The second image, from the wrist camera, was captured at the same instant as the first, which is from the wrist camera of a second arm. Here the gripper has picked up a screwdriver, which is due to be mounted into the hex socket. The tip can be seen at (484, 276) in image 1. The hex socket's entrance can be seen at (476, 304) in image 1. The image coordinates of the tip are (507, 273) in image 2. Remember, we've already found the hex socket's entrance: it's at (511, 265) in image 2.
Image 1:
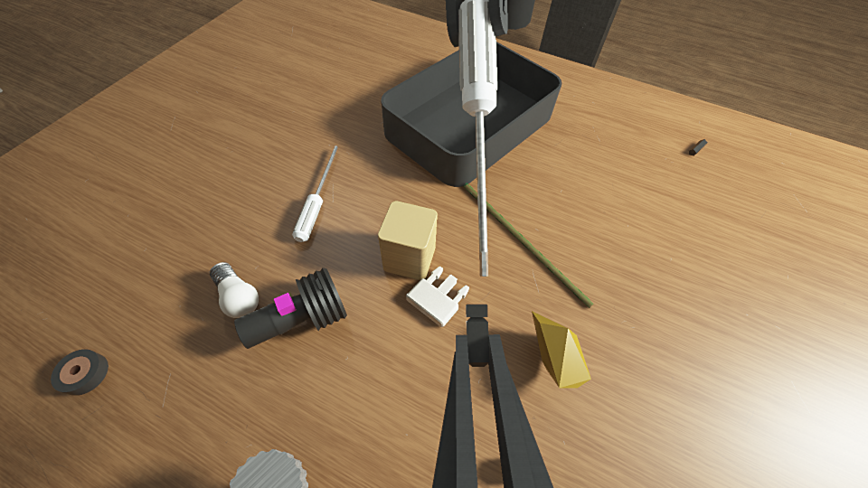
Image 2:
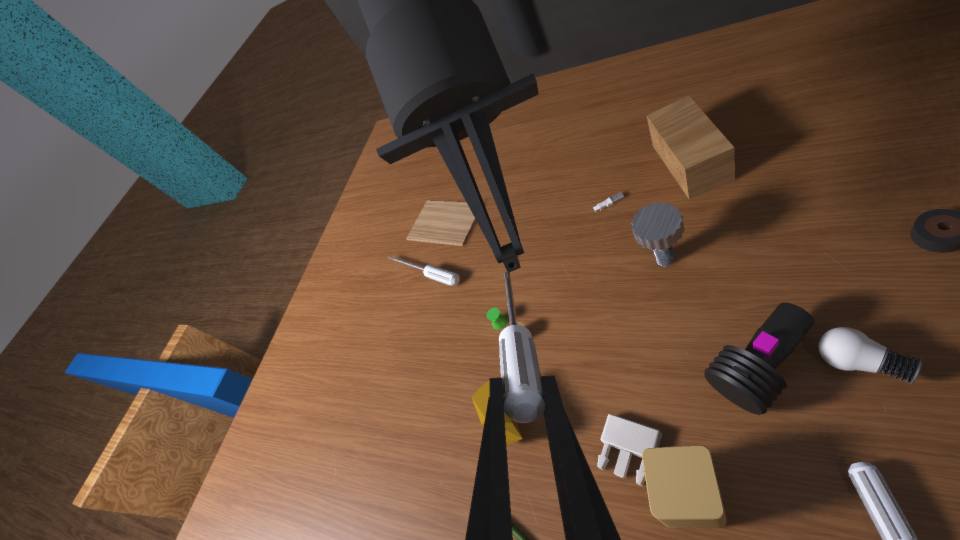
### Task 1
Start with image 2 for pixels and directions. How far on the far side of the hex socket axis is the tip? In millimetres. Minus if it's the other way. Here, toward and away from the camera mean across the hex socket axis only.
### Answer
-1.2
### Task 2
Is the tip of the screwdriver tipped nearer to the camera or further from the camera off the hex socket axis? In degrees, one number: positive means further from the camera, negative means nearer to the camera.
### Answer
5.5
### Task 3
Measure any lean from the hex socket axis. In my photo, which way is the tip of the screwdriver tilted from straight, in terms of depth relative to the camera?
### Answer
Away from the camera
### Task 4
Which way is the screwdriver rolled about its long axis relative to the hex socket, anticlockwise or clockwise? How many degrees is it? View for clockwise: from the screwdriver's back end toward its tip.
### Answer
Hard to tell from this view: somewhere between 7.0° clockwise and 39.0° anticlockwise. I'd look again from closer, or from another side.
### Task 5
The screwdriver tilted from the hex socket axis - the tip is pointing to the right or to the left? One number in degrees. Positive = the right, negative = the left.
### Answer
0.9
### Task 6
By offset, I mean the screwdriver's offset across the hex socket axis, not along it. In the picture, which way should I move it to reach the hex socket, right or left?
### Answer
right
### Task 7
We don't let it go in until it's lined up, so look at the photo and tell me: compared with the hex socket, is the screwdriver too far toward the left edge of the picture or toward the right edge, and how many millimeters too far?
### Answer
Toward the left edge, 3.7 mm
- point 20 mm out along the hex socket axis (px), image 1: (474, 254)
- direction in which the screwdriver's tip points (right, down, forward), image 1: [0.02, 1.00, -0.08]
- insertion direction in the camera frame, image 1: [0.01, 0.99, -0.17]
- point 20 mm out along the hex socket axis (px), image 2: (515, 282)
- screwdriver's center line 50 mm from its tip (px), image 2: (512, 315)
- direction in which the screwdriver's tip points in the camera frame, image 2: [0.00, -0.39, 0.92]
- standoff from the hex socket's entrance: 10.9 mm
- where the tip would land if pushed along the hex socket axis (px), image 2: (505, 264)
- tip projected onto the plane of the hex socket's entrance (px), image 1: (485, 303)
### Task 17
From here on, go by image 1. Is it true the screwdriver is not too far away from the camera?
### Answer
Yes
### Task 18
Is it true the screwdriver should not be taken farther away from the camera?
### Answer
No
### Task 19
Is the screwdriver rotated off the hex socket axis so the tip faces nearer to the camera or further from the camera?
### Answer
further
